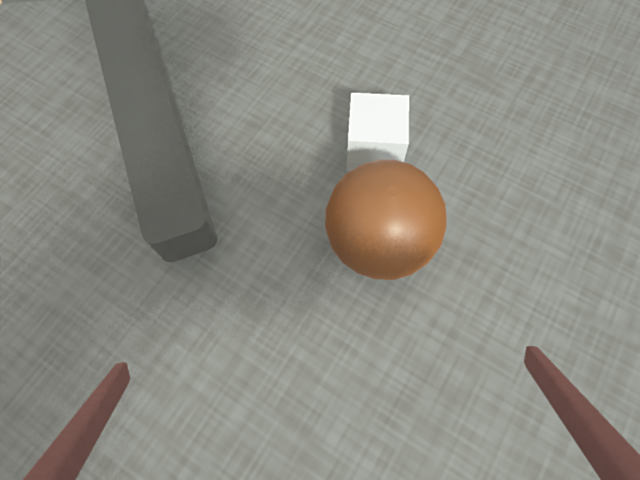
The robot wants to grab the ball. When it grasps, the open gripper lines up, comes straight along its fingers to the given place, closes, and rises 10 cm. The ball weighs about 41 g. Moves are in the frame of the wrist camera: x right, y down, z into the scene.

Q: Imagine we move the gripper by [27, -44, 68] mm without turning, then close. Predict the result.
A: It's held firmly, and lifts cleanly.

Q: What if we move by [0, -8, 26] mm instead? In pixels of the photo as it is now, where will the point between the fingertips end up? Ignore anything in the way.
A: [325, 316]

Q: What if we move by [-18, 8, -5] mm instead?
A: [254, 399]

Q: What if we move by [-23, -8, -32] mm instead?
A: [212, 365]

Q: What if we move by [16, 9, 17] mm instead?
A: [378, 377]

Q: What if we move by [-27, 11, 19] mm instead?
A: [237, 384]

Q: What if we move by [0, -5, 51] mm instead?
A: [324, 312]
